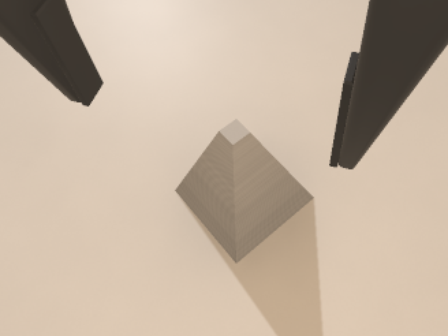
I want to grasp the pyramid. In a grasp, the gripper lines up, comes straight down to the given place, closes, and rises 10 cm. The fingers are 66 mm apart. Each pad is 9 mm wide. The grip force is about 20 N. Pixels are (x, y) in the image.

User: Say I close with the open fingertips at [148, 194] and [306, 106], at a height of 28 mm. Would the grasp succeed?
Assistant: Yes
